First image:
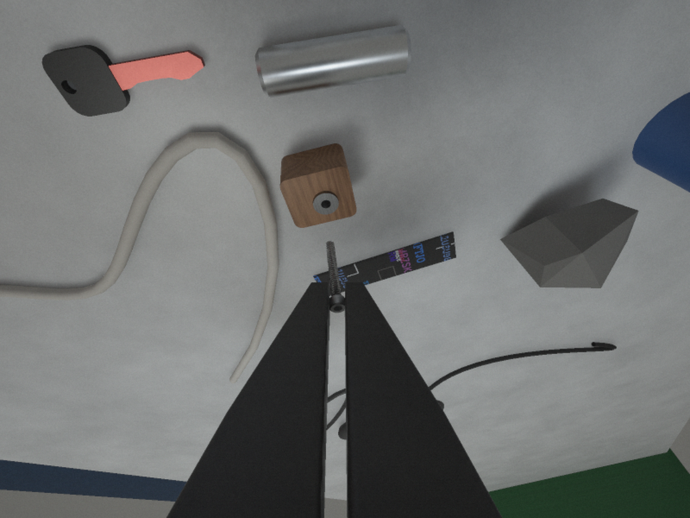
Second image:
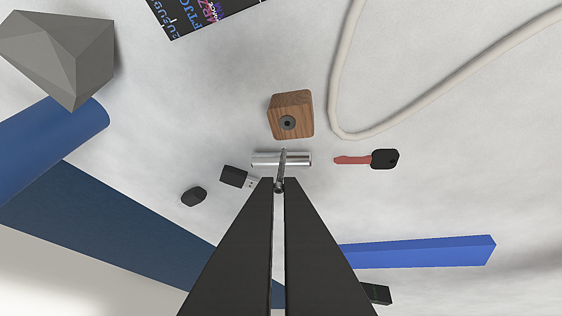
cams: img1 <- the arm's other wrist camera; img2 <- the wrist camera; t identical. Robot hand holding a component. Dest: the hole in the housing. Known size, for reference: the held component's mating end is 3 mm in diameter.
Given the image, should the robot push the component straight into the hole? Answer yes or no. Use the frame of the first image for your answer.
Yes. It's lined up and straight, so guide it straight in.
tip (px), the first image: (329, 243)
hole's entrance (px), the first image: (325, 204)
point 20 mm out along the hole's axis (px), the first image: (330, 238)
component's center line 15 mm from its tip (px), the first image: (334, 277)
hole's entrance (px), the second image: (287, 123)
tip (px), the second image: (284, 149)
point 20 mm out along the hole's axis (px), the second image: (283, 145)
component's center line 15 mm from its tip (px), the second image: (281, 171)
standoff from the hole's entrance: 23.0 mm
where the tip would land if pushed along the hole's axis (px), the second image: (288, 124)
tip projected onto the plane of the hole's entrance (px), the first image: (324, 203)
